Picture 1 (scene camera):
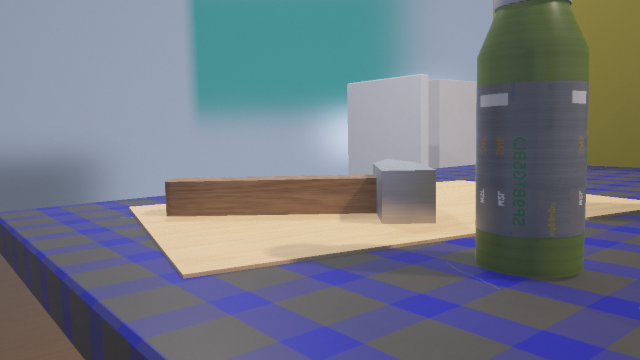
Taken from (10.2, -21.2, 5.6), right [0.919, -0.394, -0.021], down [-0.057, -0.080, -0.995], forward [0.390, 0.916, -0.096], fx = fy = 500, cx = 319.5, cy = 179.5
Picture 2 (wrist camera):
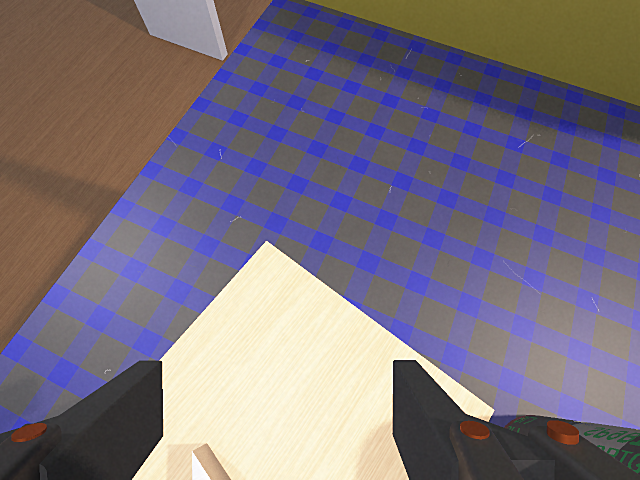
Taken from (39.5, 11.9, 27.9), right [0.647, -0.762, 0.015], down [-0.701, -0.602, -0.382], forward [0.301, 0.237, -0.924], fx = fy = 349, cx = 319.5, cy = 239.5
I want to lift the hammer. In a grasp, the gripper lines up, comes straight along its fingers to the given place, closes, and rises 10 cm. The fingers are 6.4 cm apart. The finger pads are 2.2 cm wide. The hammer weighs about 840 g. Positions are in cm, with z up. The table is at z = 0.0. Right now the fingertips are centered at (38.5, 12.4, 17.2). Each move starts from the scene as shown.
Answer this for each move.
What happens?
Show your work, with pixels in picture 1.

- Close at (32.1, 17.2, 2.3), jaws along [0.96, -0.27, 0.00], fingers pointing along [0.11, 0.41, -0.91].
Open fingertips: (341, 168) and (412, 166)
Their height above the table: 2.3 cm
Way in: clear.
Between the pads: nothing. They close 0.5 cm to the side of it.
Answer: The fingers miss it, and close on air.

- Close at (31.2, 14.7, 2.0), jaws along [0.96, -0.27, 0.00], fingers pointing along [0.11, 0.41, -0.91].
Open fingertips: (345, 174) and (421, 172)
Their height above the table: 2.0 cm
Way in: clear.
The fingers overlap it by 1.8 cm from their tips.
Width at the pads: 1.3 cm
Once gripped, the pads press on it about 20° from head-on.
Weight: about 840 g
Center of mass: (389, 188)
That's more twist than the pads can resist.
Answer: It swings in the fingers, since they grip too far from its center of mass.
